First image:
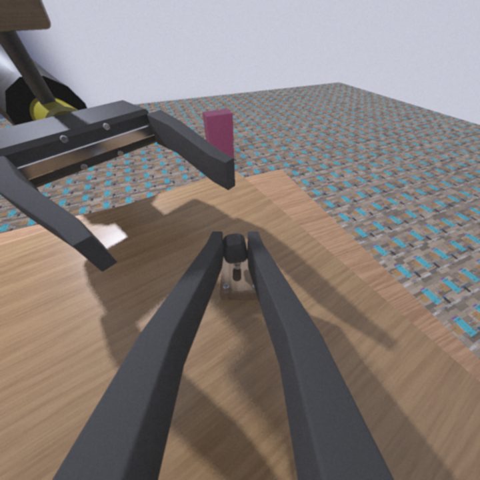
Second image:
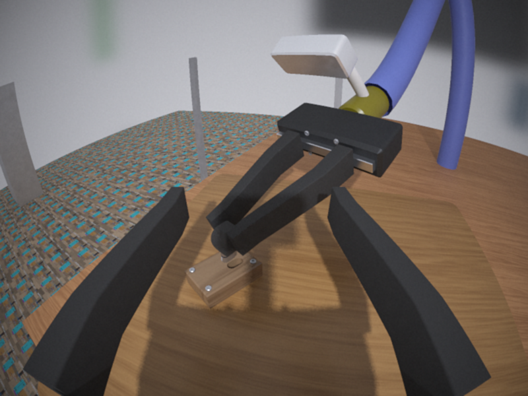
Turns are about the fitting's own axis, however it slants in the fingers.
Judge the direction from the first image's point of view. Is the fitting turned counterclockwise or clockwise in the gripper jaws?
Counterclockwise
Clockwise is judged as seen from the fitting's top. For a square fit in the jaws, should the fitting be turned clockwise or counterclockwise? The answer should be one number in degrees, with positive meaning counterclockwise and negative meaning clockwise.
-7
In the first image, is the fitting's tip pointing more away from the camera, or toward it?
Away
